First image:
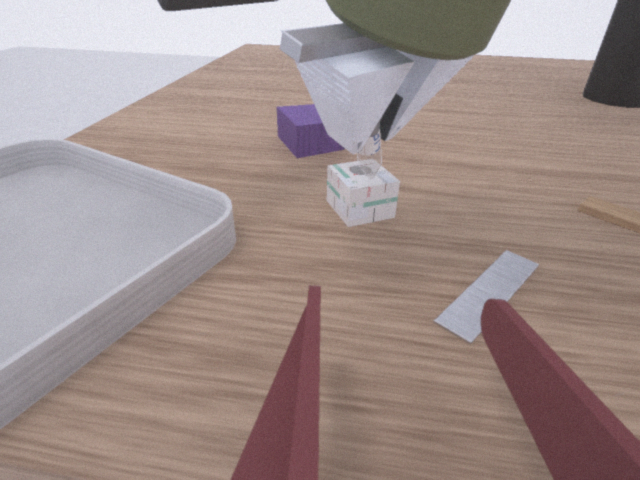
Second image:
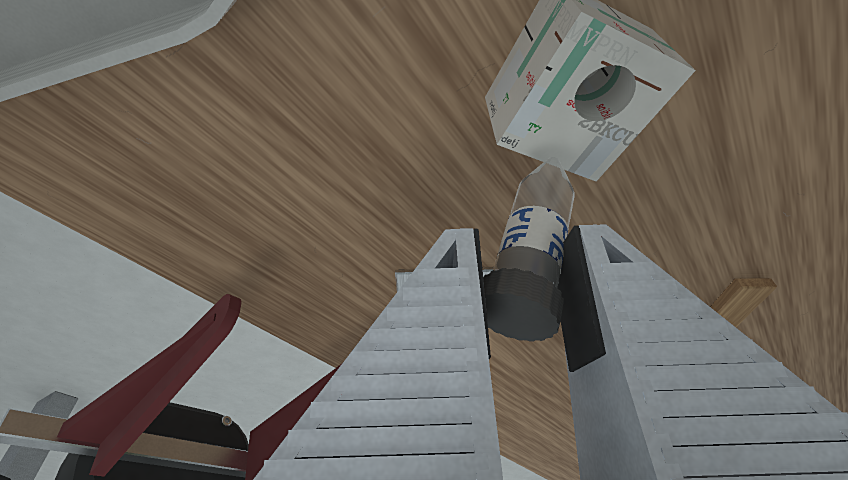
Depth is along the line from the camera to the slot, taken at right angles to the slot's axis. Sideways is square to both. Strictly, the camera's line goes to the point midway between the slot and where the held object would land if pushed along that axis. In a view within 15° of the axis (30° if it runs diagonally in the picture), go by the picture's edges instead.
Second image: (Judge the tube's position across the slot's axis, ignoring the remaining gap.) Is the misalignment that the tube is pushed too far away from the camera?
Yes

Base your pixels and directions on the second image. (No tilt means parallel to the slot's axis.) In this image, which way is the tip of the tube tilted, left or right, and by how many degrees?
Right, 20 degrees

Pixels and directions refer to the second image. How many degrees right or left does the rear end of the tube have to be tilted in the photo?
20° right.

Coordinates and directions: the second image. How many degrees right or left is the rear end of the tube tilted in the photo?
20° left.

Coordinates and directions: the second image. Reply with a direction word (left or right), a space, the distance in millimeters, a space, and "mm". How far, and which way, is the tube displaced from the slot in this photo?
left 15.8 mm

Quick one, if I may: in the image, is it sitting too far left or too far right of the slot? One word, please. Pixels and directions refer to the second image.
left
